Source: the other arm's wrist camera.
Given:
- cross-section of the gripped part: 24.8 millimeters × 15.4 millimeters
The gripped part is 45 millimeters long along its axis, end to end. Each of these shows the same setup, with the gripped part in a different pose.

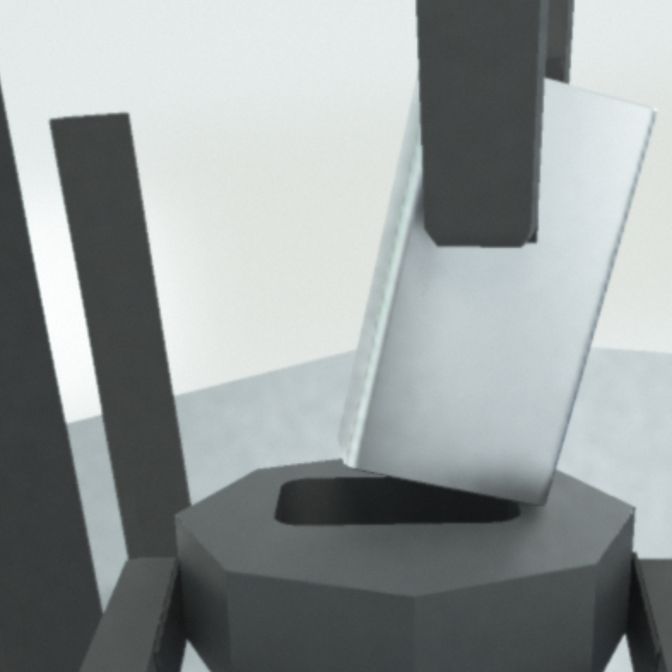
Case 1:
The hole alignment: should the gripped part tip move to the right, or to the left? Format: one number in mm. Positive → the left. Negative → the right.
5.2

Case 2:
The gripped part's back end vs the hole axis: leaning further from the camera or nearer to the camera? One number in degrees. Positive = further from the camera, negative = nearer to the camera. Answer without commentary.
2

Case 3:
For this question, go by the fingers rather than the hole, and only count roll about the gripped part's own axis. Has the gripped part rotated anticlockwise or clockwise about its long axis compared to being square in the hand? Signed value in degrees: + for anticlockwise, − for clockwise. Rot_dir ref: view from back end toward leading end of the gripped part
18

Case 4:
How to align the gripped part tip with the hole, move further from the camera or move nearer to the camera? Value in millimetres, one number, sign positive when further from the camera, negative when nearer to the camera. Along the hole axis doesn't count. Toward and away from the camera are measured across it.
0.0
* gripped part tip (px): (438, 471)
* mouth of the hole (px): (396, 499)
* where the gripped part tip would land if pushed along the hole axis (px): (438, 498)

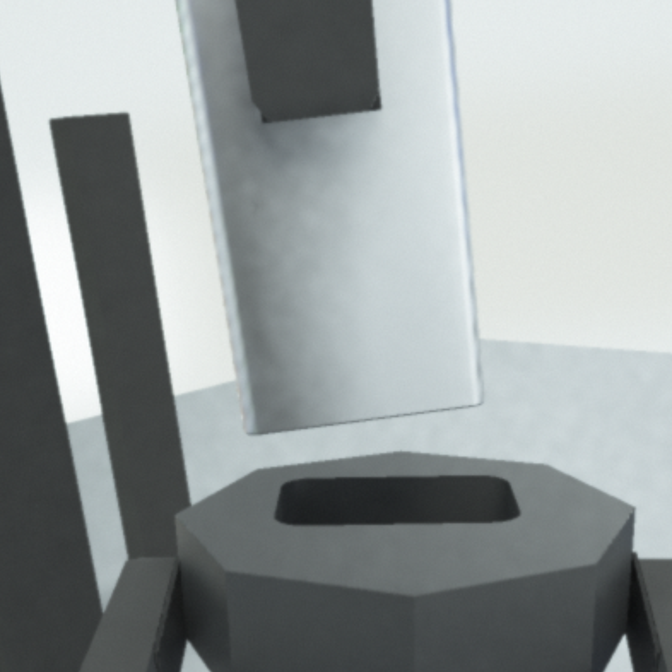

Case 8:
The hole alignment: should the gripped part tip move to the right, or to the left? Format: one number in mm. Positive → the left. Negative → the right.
-3.9

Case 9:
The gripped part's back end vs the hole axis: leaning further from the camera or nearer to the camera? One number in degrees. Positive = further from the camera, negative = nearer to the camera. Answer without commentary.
0

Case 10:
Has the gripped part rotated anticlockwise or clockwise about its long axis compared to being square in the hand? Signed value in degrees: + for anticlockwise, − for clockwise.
6

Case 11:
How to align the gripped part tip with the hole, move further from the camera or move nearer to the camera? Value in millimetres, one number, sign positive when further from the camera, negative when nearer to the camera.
16.5
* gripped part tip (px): (360, 404)
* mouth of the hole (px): (396, 499)
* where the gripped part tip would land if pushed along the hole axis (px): (363, 543)

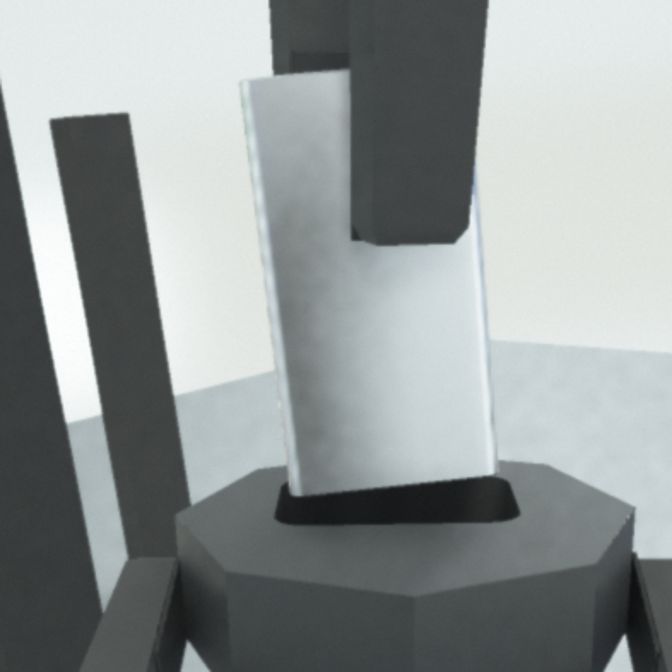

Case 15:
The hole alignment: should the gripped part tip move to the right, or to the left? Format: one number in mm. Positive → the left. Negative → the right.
-0.6

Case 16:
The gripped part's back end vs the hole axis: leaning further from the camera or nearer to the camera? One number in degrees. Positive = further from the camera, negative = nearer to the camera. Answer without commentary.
3

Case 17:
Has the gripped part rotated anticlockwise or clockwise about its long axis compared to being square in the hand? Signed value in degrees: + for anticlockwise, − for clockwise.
-17

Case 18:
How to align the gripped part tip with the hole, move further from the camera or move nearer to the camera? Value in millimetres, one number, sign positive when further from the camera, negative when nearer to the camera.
0.0
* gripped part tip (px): (391, 473)
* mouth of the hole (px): (396, 499)
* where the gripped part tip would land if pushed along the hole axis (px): (391, 499)

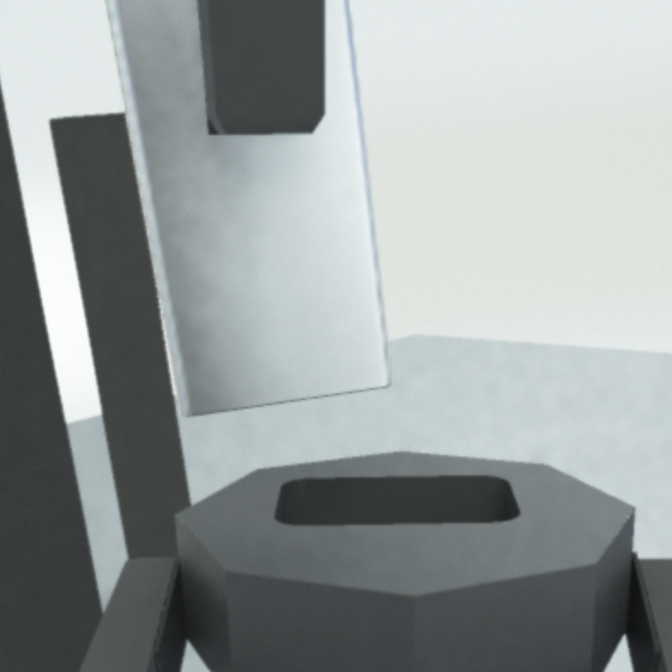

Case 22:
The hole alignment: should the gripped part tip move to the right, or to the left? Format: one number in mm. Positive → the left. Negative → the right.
-13.4

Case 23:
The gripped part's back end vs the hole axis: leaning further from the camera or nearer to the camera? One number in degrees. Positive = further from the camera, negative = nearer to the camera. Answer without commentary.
-1

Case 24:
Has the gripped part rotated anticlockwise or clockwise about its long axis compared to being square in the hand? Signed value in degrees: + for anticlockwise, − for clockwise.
-6

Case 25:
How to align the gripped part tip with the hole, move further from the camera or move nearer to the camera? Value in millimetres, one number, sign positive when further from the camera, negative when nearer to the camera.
-1.1
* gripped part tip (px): (282, 388)
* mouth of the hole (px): (396, 499)
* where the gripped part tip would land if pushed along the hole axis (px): (287, 499)

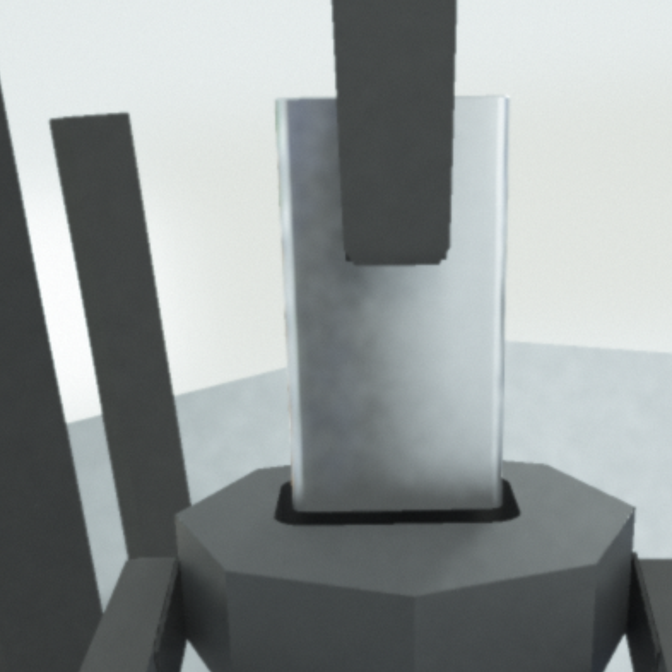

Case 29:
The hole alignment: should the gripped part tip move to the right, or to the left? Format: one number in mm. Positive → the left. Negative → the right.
0.0

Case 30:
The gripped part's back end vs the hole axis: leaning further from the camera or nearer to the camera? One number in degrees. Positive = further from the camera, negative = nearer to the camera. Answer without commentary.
0

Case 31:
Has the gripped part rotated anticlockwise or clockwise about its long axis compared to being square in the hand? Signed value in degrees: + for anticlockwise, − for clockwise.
0

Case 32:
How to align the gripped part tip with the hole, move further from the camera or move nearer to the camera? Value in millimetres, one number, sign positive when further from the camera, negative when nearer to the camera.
0.0
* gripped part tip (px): (396, 493)
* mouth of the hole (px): (396, 499)
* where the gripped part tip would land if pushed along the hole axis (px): (396, 499)

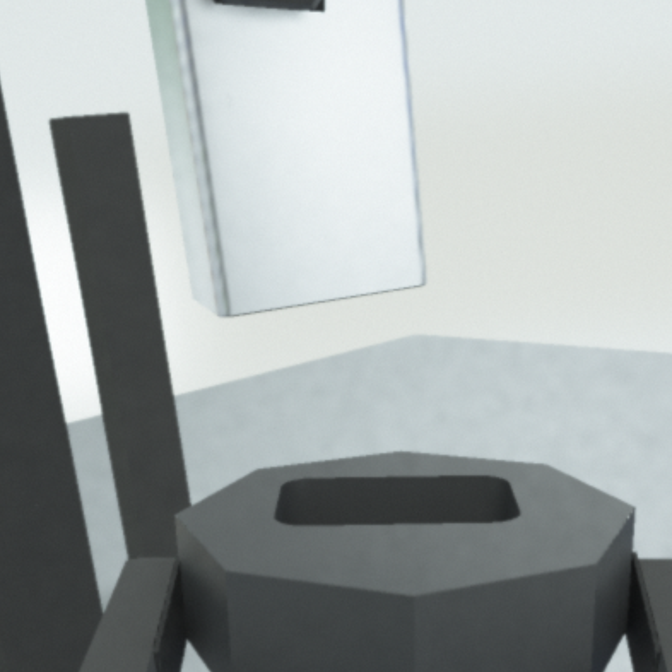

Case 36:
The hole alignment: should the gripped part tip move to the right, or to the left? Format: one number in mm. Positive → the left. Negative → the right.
-9.9

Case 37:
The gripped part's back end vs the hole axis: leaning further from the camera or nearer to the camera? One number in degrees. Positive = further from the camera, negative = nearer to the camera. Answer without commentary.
-2

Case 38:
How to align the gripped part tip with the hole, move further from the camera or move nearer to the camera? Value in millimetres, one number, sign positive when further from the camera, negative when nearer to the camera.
-0.8
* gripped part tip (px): (308, 292)
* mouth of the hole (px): (396, 499)
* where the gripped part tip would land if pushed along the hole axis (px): (316, 498)

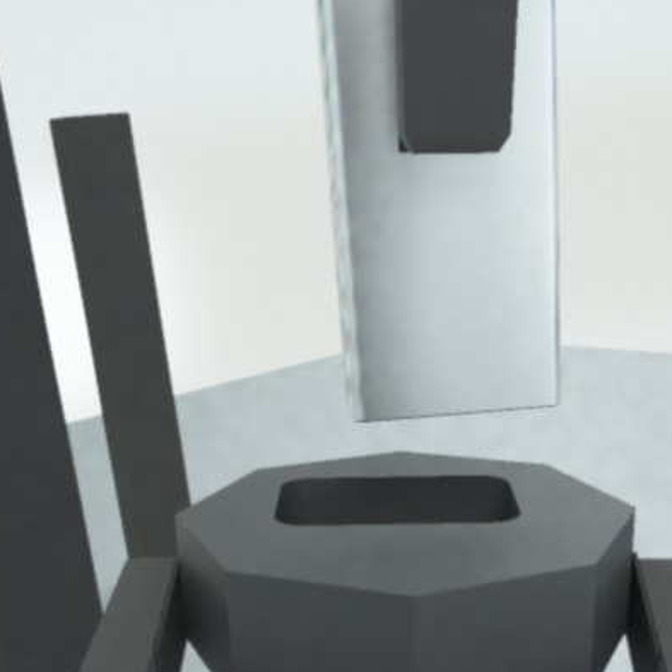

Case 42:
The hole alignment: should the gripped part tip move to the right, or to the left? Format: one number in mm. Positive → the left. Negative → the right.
6.6

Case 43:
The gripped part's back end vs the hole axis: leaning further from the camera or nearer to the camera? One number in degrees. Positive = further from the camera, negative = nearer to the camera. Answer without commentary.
0

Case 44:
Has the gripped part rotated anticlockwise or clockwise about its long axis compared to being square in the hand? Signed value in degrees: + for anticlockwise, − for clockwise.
0

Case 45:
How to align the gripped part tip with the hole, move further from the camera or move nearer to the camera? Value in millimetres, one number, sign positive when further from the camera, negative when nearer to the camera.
-2.7
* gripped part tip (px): (450, 400)
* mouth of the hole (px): (396, 499)
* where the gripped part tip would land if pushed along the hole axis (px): (449, 492)
